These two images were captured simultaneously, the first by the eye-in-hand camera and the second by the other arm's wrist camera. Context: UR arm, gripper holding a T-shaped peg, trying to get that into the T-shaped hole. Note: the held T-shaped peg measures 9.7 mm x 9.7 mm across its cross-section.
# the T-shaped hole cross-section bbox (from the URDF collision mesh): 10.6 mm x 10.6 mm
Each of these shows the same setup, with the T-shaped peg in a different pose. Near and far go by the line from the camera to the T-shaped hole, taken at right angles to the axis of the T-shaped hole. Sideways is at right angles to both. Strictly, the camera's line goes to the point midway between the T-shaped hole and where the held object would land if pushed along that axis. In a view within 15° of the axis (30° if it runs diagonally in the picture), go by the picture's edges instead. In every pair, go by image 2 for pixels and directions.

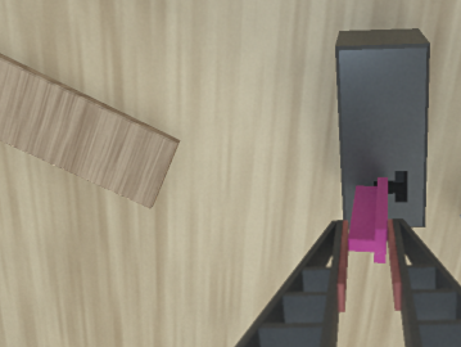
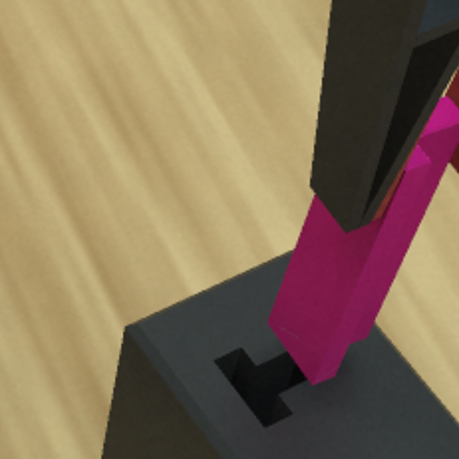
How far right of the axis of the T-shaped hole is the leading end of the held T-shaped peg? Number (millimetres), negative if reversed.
3.8
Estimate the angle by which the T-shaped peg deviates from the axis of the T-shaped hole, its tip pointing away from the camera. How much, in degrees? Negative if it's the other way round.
-2

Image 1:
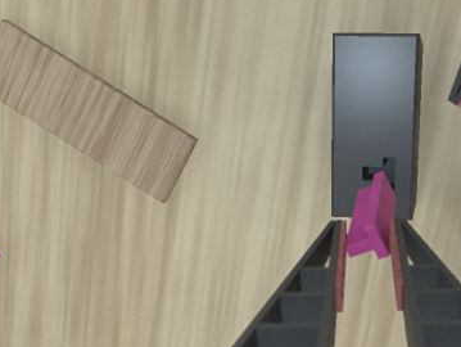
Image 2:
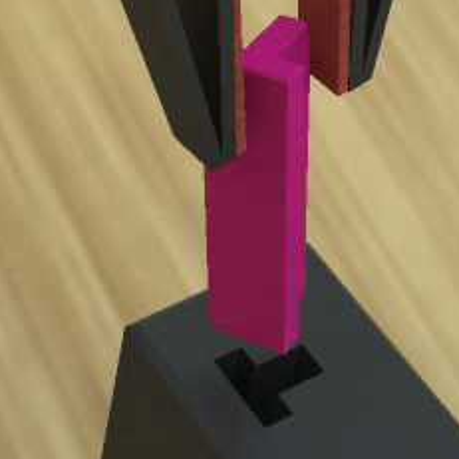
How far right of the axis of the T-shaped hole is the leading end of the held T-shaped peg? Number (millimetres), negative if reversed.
-2.9
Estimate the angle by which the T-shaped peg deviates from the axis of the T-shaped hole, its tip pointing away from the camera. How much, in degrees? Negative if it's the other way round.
-8

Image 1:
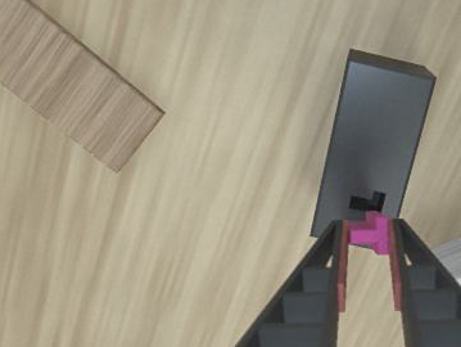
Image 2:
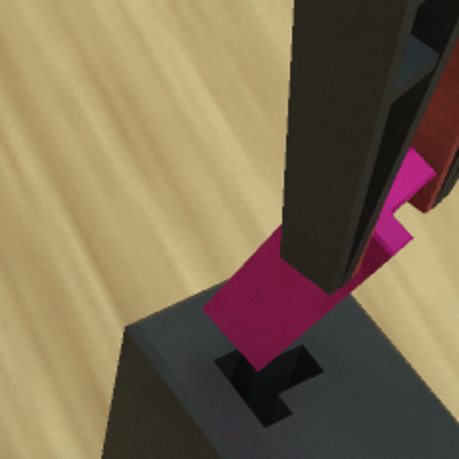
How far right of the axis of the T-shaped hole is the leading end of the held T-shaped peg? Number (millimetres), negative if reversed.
-4.1
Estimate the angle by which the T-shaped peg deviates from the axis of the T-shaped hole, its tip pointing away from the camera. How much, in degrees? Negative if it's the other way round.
12

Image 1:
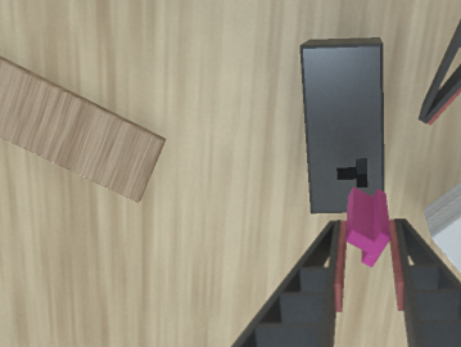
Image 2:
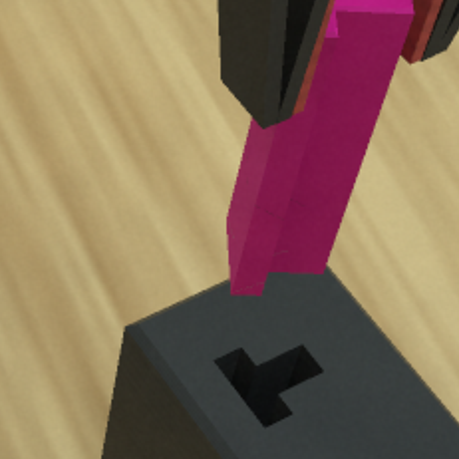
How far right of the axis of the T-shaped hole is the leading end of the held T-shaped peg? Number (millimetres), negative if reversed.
-4.0
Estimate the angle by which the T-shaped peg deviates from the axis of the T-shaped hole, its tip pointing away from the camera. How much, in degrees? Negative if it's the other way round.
0

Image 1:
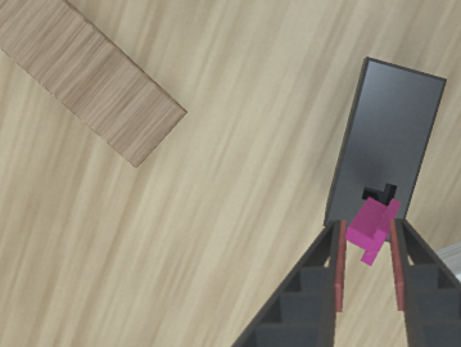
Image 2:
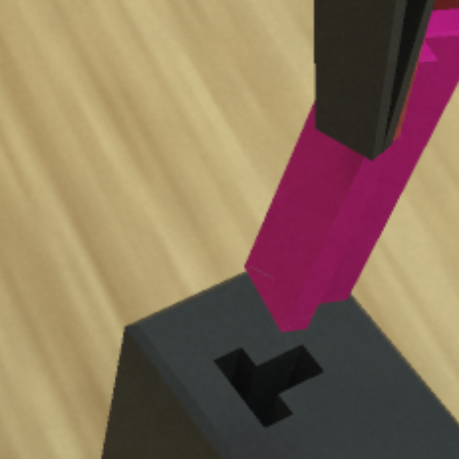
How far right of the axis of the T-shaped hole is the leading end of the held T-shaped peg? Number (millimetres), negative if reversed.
-0.3
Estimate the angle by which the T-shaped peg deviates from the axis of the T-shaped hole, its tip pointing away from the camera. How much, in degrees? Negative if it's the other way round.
-9
